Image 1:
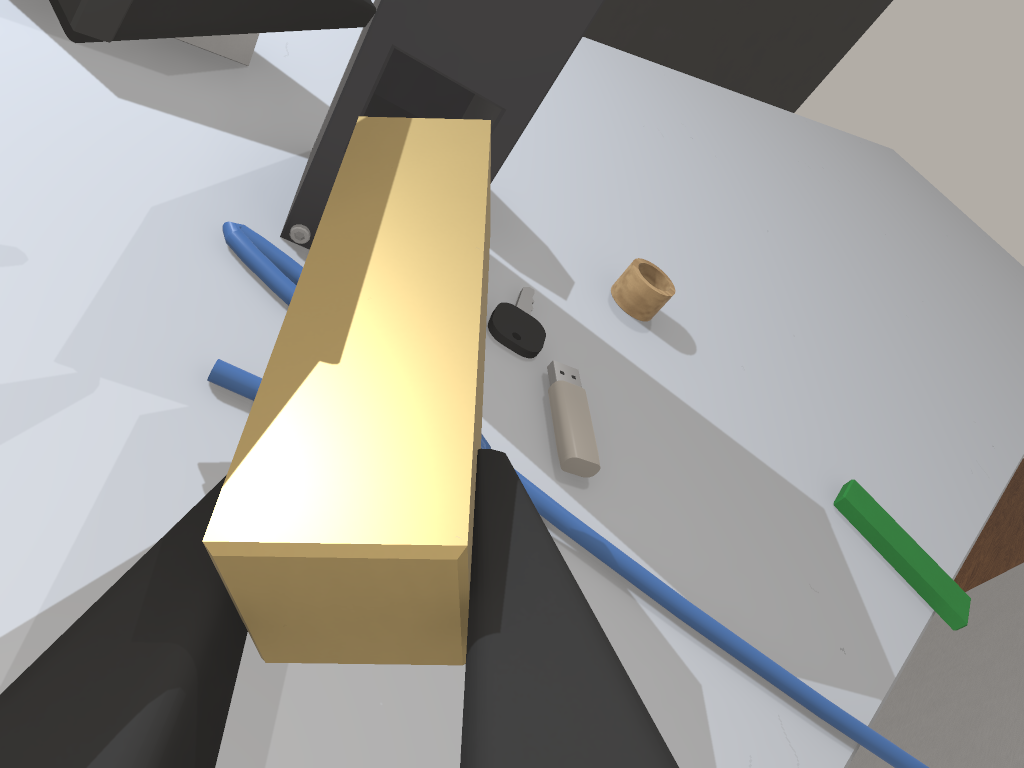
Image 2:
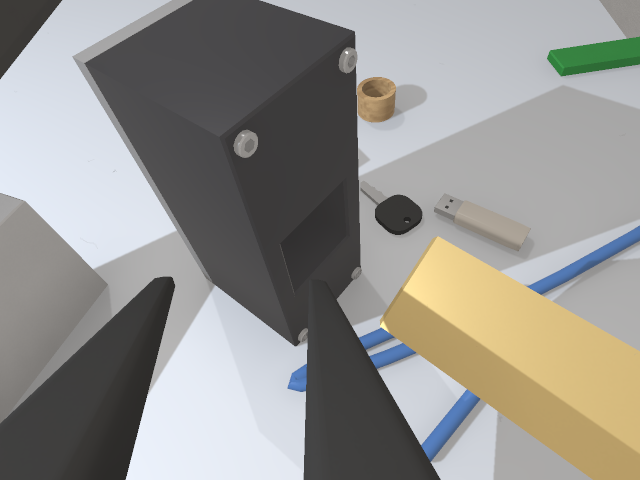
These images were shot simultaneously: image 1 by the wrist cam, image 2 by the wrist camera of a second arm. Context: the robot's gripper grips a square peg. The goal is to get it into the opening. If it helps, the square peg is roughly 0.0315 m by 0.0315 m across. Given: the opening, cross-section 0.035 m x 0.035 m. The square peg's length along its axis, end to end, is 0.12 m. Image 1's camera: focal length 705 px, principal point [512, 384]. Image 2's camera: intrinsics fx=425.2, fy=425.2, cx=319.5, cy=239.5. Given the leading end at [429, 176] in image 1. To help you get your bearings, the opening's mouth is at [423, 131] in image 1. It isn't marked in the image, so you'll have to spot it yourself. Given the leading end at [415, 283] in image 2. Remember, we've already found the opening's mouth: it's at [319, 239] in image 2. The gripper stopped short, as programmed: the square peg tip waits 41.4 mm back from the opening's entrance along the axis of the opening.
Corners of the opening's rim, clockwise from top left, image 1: [394, 49], [501, 110], [448, 201], [347, 151]
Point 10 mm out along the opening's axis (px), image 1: [421, 146]
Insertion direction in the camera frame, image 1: [-0.03, -0.70, 0.71]
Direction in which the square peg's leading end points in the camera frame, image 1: [0.00, -0.70, 0.71]
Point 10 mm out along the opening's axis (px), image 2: [340, 252]
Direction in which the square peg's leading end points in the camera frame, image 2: [-0.76, -0.50, 0.42]
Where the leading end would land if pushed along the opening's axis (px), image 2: [317, 226]
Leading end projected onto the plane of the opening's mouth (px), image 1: [436, 108]
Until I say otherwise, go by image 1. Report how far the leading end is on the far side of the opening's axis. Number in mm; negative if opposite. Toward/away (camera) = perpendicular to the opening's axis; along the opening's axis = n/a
-7.8
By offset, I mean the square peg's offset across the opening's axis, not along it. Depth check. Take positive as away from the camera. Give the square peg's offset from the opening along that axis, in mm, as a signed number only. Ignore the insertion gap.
-7.8
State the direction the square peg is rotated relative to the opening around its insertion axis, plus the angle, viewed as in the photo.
counterclockwise, 29.4°
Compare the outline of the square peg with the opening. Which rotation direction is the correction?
Clockwise
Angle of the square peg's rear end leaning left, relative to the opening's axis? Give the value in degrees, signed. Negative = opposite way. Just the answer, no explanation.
2.0
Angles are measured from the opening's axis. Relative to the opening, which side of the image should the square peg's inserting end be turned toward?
Left
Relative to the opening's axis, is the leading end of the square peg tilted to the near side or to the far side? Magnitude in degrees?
Near side, 0.4 degrees
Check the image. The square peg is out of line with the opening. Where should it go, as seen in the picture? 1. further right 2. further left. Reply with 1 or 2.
2
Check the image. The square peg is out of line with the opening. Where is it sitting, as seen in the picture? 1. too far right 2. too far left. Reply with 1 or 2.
1
